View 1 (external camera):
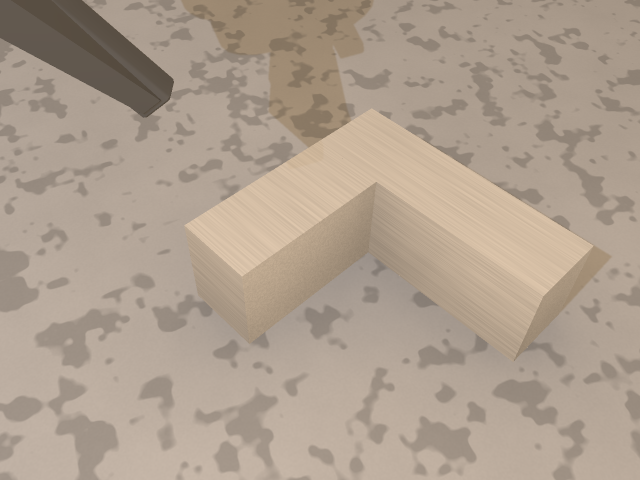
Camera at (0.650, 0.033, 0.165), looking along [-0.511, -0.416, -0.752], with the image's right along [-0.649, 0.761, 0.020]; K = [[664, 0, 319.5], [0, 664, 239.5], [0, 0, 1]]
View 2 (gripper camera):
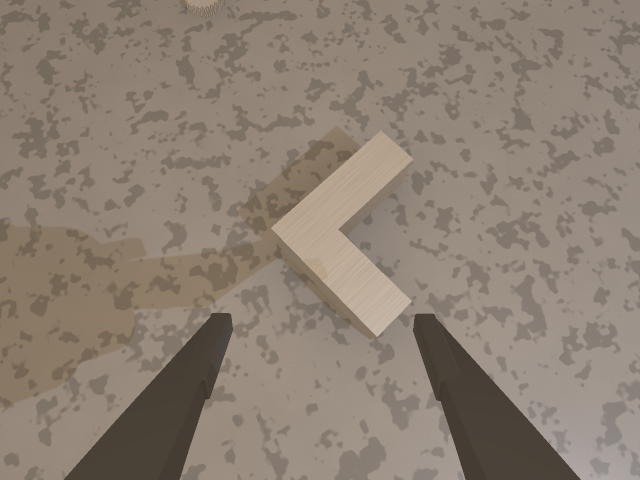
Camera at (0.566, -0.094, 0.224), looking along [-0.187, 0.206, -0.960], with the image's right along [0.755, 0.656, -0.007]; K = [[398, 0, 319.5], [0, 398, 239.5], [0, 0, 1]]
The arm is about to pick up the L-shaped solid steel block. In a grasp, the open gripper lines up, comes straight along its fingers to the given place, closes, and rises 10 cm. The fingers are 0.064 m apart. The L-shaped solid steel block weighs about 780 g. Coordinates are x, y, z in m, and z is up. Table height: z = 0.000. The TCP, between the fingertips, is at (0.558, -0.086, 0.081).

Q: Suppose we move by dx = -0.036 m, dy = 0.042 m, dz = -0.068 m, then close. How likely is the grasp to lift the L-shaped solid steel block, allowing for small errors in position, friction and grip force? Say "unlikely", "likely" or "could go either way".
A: could go either way
